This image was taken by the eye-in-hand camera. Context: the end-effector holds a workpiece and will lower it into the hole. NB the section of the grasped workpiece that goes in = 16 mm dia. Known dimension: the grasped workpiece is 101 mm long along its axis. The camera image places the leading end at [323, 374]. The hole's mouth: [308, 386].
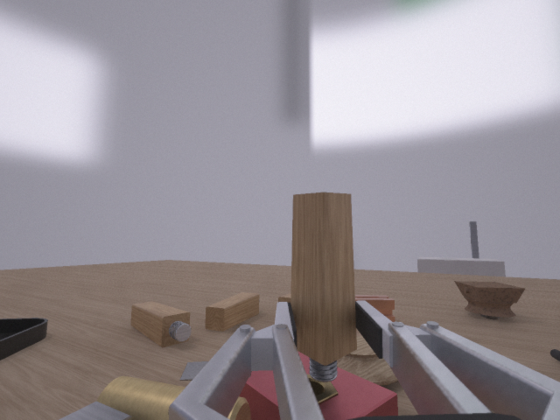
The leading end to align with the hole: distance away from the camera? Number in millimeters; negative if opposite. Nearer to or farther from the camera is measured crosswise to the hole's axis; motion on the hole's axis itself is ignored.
-4.8
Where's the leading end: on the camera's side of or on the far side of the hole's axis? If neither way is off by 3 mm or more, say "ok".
Far side
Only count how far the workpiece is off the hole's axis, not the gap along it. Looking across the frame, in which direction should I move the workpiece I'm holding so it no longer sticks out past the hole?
To the left.
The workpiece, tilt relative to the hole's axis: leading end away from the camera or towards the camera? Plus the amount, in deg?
6 deg away
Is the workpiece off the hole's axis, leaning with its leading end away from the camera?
Yes
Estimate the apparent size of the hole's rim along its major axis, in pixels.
31
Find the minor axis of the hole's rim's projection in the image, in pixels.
16
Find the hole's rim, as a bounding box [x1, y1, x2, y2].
[293, 378, 324, 394]
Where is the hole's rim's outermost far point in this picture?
[308, 378]
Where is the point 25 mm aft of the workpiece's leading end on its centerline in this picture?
[322, 329]
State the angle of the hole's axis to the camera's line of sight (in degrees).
64
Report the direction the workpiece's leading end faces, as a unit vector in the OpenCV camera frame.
[0.01, 1.00, -0.01]
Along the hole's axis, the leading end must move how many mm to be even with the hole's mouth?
4.5 mm
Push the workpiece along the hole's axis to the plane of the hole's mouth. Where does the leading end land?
[323, 382]
